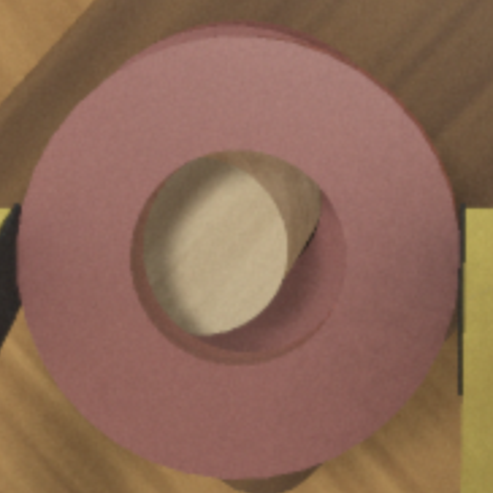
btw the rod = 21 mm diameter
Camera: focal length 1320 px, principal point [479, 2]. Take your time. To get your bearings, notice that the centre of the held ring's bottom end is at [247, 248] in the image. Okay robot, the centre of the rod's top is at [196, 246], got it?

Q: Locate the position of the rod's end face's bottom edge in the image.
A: [199, 334]

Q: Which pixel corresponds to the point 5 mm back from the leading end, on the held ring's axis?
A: [238, 257]

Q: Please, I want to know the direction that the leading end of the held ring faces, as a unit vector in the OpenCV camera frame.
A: [0.00, 0.00, 1.00]

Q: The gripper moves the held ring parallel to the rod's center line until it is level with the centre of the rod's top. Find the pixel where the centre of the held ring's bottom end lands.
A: [268, 219]

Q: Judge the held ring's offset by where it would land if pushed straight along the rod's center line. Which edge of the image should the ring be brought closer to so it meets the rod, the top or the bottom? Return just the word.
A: bottom

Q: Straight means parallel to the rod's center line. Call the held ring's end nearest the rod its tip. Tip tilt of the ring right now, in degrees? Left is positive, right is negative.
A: +3°

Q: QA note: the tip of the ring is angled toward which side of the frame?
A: Left

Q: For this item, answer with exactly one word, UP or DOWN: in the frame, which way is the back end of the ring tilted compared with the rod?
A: UP

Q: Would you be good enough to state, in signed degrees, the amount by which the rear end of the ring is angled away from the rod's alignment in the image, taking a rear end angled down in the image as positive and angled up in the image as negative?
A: -7°

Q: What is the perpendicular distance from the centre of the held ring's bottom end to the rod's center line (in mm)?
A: 9.0 mm
